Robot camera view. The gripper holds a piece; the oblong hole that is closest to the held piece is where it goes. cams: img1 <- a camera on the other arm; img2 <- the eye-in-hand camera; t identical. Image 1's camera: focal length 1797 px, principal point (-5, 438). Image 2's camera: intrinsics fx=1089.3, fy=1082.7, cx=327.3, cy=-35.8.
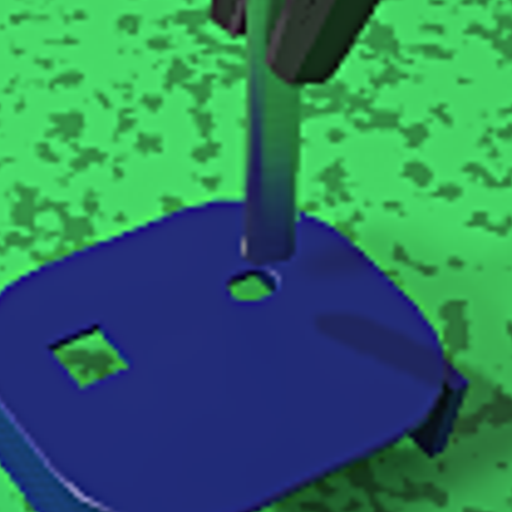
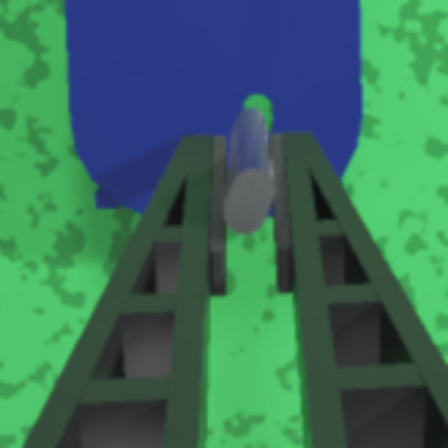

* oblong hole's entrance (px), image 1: (254, 283)
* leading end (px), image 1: (268, 251)
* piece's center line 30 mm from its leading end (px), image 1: (274, 79)
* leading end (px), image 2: (247, 128)
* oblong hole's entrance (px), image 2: (257, 117)
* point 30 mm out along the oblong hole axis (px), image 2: (246, 166)
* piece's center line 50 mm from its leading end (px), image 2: (248, 184)
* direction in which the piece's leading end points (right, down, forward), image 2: [-0.08, 0.02, 1.00]
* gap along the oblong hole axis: 7.4 mm
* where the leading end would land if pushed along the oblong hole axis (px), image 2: (250, 117)
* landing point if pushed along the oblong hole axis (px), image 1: (260, 289)
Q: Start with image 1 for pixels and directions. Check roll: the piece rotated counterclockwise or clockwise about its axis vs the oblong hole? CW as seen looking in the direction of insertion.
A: clockwise
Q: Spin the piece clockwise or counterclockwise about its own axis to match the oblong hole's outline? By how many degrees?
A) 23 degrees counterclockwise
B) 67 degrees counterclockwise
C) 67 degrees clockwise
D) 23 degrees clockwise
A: A
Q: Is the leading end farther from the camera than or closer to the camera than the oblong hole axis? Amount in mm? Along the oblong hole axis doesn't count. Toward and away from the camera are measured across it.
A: closer, 0.8 mm
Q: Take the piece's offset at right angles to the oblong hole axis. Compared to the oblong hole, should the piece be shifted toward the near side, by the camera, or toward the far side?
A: Toward the far side, 0.8 mm.
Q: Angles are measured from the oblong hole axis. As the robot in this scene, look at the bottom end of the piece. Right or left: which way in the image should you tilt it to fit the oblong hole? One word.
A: left
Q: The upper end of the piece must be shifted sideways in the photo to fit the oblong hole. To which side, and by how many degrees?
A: Right, 7°
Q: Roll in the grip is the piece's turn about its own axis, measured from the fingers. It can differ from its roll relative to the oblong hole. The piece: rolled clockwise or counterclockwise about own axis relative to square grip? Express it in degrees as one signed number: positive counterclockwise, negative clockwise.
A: -23
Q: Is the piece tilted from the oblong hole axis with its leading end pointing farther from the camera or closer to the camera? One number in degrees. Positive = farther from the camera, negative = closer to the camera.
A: 2
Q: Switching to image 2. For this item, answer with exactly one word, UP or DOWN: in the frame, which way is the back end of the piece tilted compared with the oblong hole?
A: UP
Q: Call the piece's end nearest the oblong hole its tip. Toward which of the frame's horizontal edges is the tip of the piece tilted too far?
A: Toward the bottom edge
